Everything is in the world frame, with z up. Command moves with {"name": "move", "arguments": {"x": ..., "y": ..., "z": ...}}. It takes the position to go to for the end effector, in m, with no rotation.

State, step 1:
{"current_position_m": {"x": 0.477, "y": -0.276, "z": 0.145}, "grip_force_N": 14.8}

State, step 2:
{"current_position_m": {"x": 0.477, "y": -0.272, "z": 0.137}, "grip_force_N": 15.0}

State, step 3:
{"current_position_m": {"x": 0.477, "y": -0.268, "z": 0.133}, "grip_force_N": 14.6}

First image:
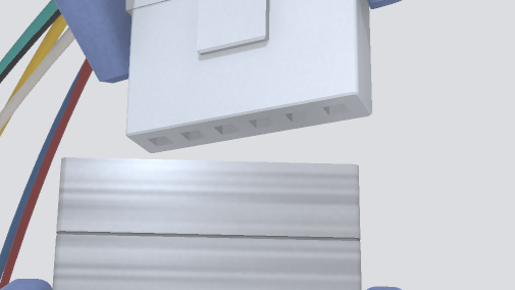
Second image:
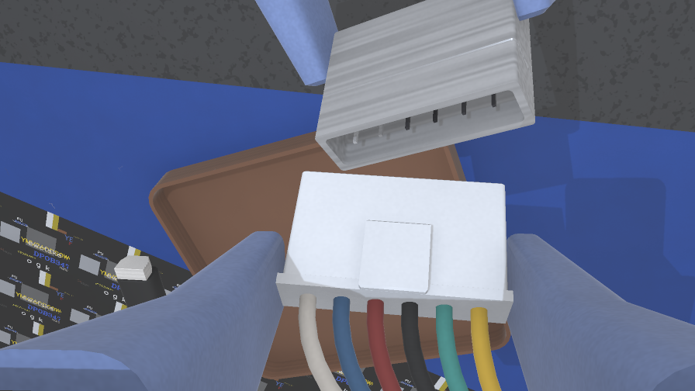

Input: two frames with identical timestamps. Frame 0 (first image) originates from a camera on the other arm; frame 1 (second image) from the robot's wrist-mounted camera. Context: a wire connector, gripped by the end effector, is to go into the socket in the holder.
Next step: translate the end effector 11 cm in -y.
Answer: {"name": "move", "arguments": {"x": 0.477, "y": -0.378, "z": 0.133}}
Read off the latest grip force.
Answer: 14.6 N
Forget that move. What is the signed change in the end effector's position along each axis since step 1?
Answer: {"x": 0.000, "y": 0.008, "z": -0.012}
